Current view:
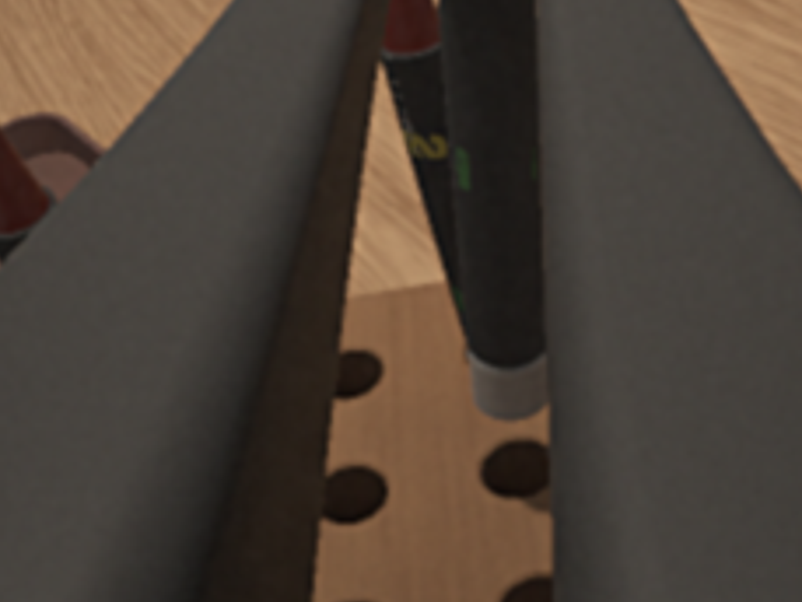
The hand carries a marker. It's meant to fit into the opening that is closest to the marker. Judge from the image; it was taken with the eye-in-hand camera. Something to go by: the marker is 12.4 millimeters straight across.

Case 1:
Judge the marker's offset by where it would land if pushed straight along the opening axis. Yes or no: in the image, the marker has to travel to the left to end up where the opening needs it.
Yes

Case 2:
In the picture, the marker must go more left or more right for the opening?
More left

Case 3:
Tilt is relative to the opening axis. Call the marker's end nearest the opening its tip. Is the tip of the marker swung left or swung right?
It's swung left.

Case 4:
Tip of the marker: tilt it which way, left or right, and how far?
8° to the right

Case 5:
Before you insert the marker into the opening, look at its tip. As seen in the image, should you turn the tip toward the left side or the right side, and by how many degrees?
The right side, 8 degrees

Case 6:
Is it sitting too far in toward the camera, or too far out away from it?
Too far in toward the camera
